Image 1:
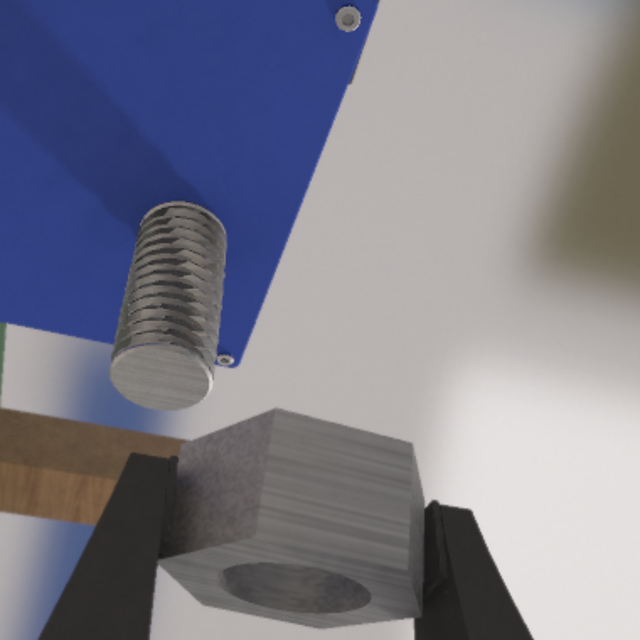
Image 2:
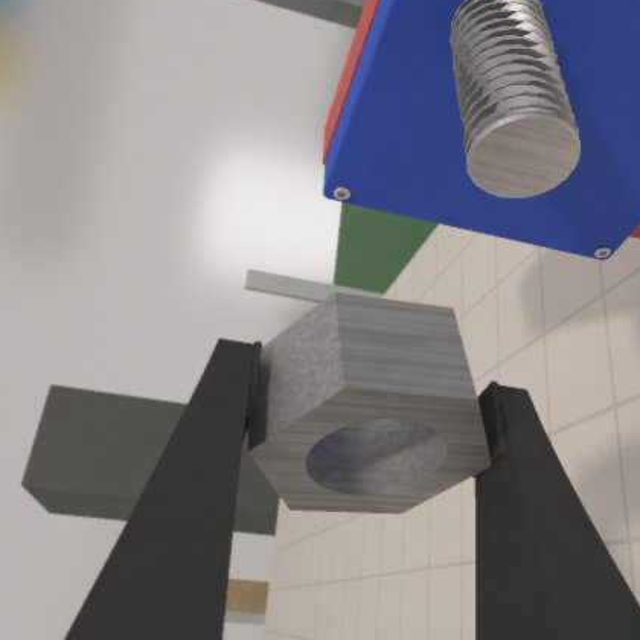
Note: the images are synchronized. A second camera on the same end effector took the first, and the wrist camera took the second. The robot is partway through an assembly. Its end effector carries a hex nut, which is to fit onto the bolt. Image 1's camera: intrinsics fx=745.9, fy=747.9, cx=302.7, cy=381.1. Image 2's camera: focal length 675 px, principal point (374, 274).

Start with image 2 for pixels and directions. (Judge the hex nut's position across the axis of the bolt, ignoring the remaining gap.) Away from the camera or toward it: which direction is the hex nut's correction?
Toward the camera.
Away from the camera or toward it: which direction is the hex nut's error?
Away from the camera.
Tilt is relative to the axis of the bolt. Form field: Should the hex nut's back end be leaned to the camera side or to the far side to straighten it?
The back end should be leaned 5° to the far side.
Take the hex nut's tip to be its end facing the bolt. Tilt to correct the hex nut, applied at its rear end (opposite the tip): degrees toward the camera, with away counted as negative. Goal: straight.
-5°
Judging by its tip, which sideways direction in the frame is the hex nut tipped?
Left
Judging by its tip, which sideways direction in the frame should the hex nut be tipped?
Right
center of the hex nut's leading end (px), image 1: (307, 473)
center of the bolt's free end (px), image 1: (161, 381)
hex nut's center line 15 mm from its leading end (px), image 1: (297, 557)
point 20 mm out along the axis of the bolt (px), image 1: (149, 456)
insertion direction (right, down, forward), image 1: [0.00, -0.78, 0.63]
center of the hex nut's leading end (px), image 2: (364, 366)
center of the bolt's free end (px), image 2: (523, 160)
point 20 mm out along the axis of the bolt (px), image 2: (538, 232)
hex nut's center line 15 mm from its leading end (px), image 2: (373, 432)
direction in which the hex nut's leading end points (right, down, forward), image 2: [-0.12, -0.70, 0.71]
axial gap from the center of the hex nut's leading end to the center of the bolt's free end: 36.7 mm
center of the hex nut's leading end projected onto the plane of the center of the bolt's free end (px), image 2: (365, 227)
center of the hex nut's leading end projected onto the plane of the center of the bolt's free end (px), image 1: (306, 318)
